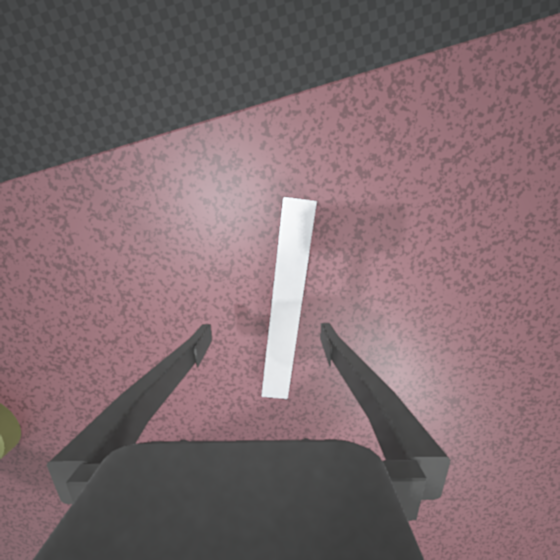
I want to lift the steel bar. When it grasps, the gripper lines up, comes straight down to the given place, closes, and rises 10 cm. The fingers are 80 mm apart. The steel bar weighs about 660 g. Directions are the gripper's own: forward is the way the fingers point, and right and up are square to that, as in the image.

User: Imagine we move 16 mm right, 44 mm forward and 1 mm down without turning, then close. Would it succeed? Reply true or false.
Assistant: true

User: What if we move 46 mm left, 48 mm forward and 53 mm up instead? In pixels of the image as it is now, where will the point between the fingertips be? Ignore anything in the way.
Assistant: (214, 250)

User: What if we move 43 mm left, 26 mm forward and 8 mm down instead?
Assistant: (218, 325)

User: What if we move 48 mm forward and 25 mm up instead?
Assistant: (268, 280)

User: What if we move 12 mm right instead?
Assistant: (282, 331)

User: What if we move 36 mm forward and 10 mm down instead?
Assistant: (268, 321)

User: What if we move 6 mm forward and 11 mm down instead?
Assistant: (266, 340)

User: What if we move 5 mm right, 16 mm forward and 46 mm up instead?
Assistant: (272, 265)
